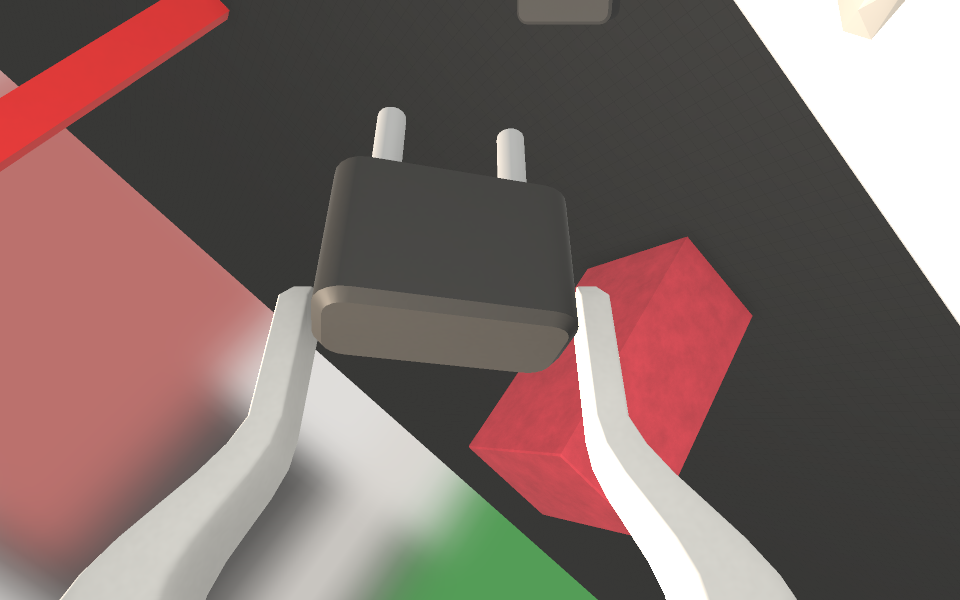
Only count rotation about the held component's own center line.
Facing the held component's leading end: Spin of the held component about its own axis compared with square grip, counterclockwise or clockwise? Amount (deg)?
13° counterclockwise
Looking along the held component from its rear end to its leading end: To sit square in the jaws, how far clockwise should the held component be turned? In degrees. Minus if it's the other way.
-13
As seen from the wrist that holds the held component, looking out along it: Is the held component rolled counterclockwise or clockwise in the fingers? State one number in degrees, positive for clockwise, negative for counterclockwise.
13
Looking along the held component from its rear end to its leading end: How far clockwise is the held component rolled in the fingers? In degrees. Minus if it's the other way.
13
